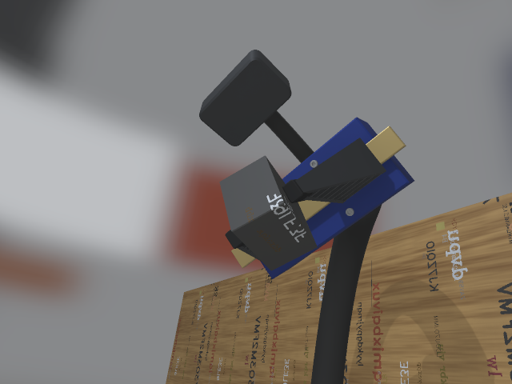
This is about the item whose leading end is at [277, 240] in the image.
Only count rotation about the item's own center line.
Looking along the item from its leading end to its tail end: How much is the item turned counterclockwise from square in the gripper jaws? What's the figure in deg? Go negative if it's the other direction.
-16.2

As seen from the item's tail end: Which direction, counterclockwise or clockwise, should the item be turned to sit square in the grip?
Clockwise

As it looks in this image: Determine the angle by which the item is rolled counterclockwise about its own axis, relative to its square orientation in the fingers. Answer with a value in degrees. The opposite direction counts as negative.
-16.2

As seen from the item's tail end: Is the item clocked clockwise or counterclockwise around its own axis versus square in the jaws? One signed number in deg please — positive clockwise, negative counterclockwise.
-16.2
